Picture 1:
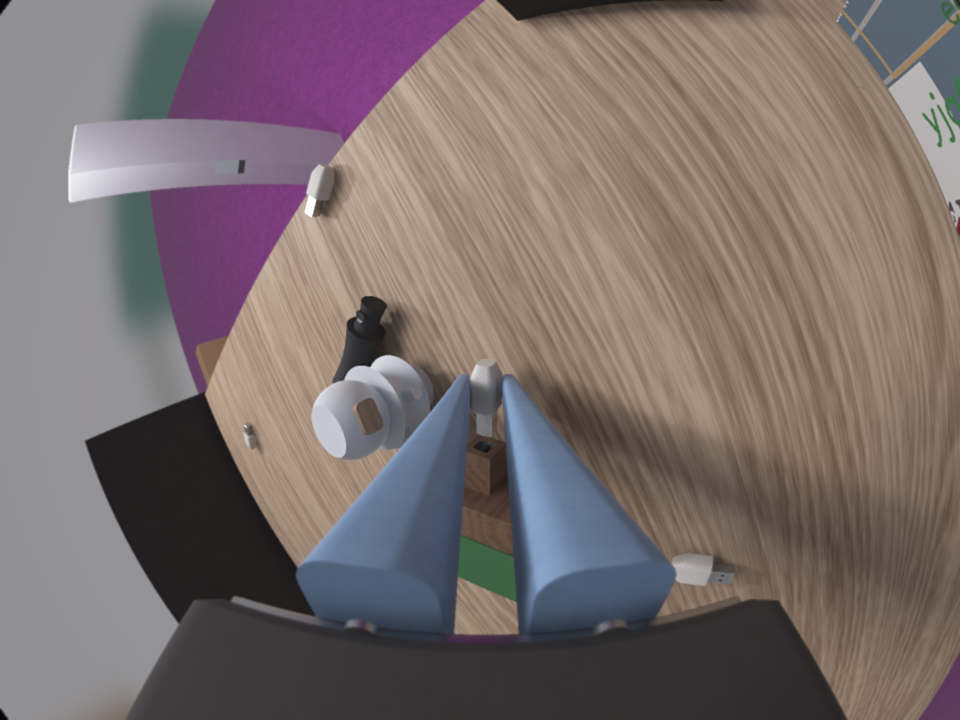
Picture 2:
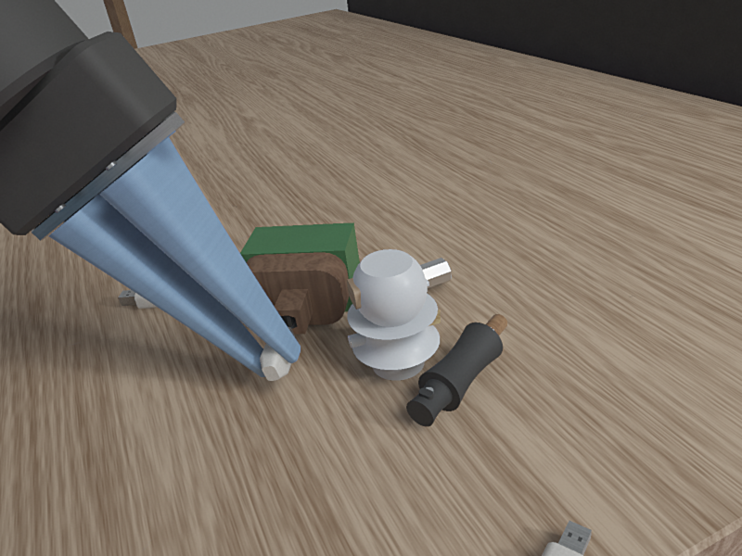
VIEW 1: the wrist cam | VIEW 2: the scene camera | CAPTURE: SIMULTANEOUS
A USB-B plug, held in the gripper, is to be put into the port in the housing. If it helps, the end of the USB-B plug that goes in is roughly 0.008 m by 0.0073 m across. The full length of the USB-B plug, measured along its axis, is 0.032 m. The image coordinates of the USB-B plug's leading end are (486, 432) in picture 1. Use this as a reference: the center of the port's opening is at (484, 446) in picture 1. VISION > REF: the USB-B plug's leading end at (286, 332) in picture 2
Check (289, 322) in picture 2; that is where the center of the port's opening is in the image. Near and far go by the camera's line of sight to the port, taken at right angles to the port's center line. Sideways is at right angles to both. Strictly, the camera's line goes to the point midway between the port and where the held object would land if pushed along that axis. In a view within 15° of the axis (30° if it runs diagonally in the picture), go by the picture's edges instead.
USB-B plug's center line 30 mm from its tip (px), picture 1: (486, 366)
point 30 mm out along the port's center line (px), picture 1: (483, 382)
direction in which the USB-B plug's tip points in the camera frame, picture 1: [0.01, 0.95, 0.32]
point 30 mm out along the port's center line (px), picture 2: (274, 359)
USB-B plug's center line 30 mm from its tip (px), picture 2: (271, 370)
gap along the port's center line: 6.1 mm
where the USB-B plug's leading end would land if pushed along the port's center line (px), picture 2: (289, 325)
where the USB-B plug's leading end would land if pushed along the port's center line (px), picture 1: (486, 443)
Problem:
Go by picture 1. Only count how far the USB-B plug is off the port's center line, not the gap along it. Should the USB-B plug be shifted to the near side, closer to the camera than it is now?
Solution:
Yes
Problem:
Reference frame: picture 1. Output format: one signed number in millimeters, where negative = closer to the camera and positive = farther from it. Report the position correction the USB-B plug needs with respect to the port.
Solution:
-1.9
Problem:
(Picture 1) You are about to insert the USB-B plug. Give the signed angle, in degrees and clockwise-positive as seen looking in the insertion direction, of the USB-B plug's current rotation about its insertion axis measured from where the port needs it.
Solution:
-13°
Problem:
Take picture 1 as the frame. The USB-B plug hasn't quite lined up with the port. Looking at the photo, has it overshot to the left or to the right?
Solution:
It has overshot to the right.
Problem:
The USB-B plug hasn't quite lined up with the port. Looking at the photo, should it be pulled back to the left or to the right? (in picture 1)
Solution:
It should be pulled back to the left.
